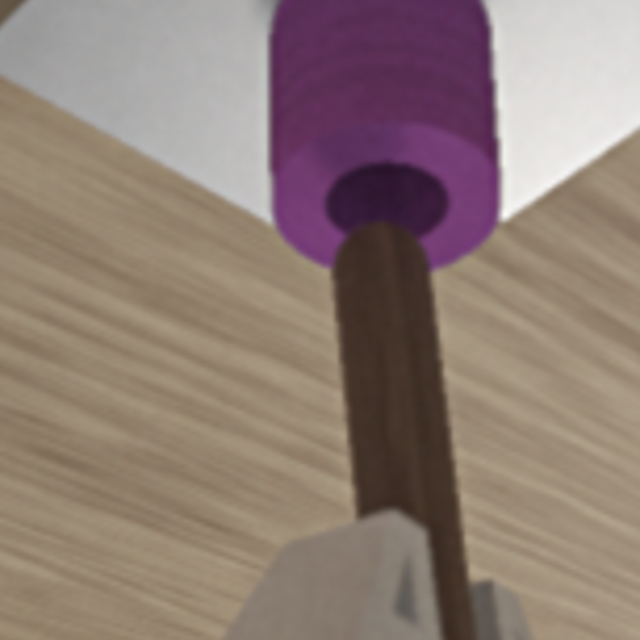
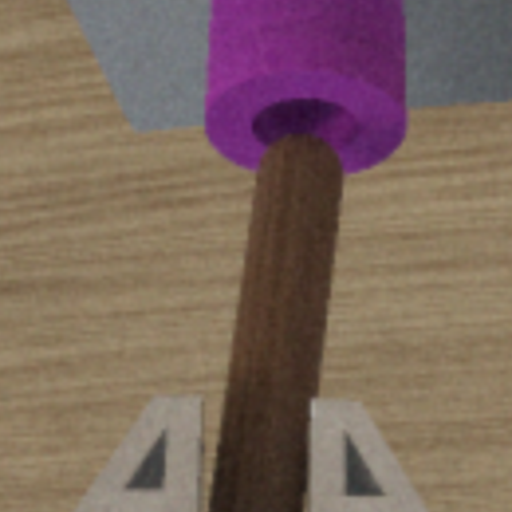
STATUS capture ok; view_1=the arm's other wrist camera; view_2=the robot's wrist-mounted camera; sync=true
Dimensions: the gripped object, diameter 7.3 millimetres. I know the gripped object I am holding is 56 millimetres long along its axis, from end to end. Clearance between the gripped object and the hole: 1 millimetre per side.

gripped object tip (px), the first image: (376, 231)
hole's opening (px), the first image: (387, 204)
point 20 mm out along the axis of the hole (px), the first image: (395, 435)
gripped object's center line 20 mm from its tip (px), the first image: (403, 474)
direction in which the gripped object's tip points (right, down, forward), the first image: [-0.11, -0.93, 0.35]
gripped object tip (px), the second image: (305, 140)
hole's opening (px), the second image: (305, 127)
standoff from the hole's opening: 1.9 mm
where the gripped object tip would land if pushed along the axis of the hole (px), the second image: (305, 121)
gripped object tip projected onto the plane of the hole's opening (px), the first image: (375, 210)

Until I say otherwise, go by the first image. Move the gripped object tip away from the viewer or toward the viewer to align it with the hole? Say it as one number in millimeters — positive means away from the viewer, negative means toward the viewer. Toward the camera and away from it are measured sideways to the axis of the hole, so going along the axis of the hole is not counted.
-0.6

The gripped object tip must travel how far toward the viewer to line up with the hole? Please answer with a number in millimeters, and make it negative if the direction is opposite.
0.6

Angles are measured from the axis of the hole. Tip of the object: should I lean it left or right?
Right.

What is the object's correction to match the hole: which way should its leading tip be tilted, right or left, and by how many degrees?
Right, 4 degrees

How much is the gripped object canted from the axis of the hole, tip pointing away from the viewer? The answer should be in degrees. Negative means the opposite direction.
-4

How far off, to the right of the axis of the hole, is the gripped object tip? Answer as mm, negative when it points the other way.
-0.9
